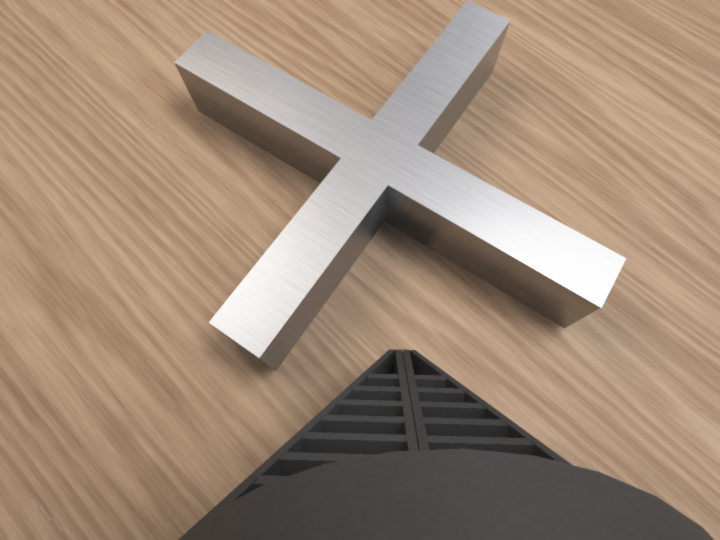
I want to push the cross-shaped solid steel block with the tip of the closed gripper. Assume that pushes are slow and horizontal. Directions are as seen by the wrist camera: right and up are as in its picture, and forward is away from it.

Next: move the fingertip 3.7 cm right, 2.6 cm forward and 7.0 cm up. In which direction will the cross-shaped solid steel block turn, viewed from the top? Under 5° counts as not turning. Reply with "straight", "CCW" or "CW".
CCW

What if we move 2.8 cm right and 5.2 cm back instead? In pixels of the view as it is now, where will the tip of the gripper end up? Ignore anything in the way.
[597, 448]

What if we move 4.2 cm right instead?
[552, 376]
